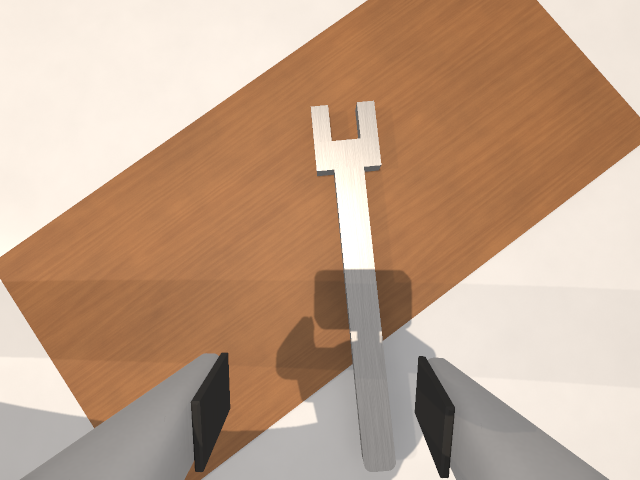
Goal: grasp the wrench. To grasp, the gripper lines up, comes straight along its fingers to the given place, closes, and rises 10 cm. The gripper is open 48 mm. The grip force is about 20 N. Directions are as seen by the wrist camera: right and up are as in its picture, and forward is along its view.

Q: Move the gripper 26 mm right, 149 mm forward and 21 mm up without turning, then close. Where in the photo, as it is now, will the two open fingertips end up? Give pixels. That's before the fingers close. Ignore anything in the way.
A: (324, 260) and (390, 261)

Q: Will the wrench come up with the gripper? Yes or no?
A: Yes

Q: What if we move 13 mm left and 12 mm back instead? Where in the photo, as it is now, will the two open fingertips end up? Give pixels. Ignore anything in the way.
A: (156, 404) and (373, 408)

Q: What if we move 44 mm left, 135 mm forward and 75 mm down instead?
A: (221, 403) and (291, 405)

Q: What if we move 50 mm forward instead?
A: (263, 327) and (379, 330)

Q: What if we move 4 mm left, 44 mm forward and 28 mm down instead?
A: (250, 401) and (372, 404)
